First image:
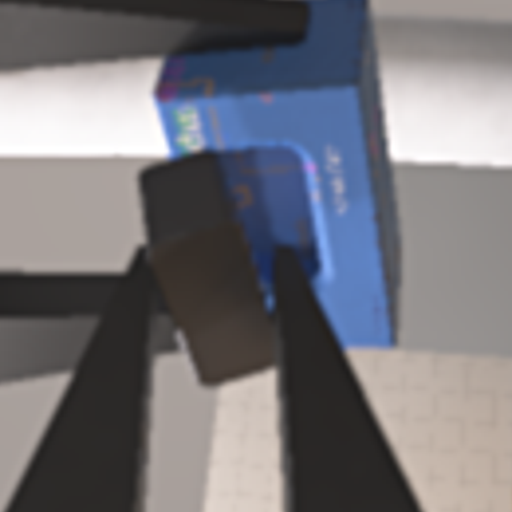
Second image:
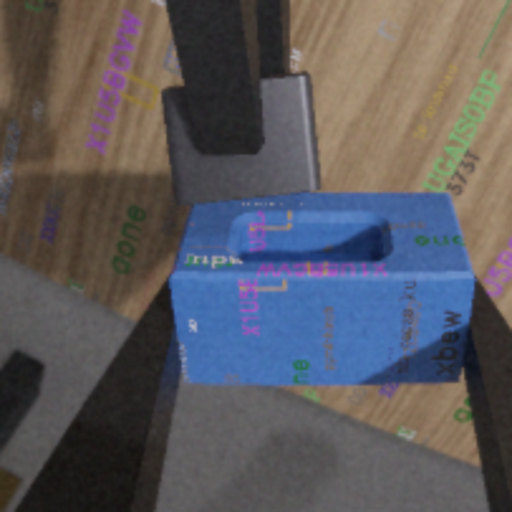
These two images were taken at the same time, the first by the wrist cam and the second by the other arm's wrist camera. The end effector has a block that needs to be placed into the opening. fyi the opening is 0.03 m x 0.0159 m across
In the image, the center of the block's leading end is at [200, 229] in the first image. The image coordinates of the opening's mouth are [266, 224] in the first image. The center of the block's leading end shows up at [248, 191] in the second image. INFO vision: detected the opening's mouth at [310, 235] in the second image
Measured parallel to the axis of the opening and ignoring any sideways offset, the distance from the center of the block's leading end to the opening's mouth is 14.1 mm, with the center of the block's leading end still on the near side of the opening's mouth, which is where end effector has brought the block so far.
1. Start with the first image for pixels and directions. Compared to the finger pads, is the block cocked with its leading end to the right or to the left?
left
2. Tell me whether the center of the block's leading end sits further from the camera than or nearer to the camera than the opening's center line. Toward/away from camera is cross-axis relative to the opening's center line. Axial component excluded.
nearer
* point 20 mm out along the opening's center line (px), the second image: [309, 147]
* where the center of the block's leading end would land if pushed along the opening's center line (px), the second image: [252, 254]
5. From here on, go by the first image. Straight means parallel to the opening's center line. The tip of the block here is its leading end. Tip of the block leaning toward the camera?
No
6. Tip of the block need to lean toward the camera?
Yes
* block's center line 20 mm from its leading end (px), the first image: [217, 304]
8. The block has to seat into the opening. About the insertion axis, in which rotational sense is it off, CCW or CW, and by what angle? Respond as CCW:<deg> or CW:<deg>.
CCW:5.2
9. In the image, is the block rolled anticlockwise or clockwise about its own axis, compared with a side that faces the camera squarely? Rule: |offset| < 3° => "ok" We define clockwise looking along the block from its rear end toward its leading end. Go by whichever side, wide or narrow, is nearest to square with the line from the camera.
anticlockwise
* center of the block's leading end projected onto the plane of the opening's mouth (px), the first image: [214, 172]
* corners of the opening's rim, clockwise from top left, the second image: [241, 215], [380, 215], [385, 257], [233, 257]
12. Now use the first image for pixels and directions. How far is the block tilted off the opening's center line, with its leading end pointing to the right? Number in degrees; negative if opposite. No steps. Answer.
-14.3
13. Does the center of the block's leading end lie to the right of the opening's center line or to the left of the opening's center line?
left
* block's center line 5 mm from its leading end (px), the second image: [245, 165]
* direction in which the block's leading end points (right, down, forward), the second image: [0.09, 0.98, 0.19]
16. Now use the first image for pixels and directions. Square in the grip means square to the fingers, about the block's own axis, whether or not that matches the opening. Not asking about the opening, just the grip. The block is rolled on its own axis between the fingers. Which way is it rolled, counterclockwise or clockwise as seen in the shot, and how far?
Counterclockwise, 16.2°
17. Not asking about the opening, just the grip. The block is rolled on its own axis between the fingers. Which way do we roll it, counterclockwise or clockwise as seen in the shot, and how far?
Clockwise, 16.2°
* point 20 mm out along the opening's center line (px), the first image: [251, 307]
